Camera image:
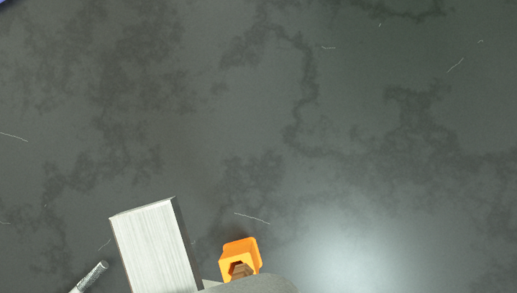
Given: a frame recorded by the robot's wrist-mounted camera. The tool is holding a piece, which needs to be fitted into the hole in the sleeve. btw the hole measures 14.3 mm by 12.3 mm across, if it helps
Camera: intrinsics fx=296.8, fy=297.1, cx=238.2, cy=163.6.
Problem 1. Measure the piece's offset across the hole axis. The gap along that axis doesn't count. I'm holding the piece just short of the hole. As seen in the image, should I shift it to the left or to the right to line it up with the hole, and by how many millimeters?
To the left, 3.5 mm
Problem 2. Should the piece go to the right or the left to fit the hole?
It should go to the left.
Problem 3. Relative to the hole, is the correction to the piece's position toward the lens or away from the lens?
Away from the lens
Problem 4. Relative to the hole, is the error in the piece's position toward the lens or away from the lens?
Toward the lens
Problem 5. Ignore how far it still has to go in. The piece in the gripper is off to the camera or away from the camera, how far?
To the camera, 11.0 mm.
